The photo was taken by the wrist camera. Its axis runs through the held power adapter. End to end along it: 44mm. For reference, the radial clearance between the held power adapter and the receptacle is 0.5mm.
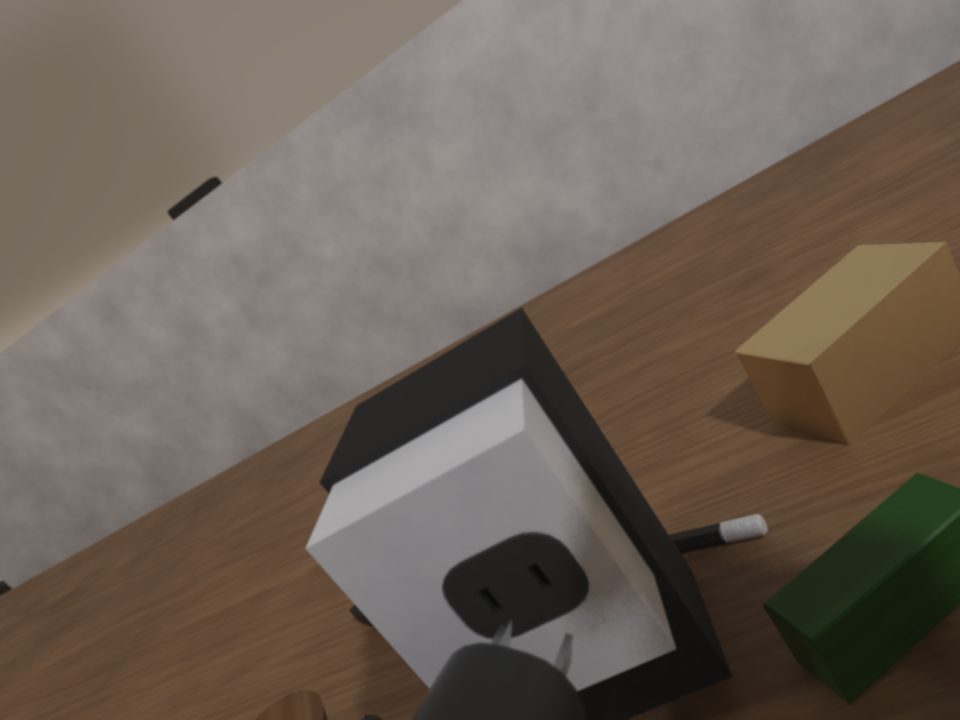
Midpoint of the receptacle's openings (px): (515, 588)
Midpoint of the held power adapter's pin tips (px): (538, 638)
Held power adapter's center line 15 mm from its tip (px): (515, 689)
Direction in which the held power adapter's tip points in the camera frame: [0.35, -0.23, 0.91]
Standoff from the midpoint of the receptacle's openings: 12.5 mm
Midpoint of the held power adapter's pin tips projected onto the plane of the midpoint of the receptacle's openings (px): (535, 594)
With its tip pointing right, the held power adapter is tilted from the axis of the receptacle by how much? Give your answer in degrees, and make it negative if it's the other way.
18
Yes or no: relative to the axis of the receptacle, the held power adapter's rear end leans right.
No
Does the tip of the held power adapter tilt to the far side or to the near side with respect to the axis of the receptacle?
Far side
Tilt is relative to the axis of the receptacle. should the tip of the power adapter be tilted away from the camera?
no
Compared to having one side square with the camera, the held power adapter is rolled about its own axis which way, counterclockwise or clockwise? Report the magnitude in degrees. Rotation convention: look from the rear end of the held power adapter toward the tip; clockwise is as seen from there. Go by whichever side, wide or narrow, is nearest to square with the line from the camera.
17° counterclockwise
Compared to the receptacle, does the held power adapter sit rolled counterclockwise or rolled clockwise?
Clockwise
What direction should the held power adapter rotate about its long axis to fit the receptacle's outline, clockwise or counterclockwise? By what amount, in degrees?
33° counterclockwise
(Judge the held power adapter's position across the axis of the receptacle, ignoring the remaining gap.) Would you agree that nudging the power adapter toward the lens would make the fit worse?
No
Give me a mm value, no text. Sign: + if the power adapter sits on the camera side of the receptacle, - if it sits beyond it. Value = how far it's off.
-1.6
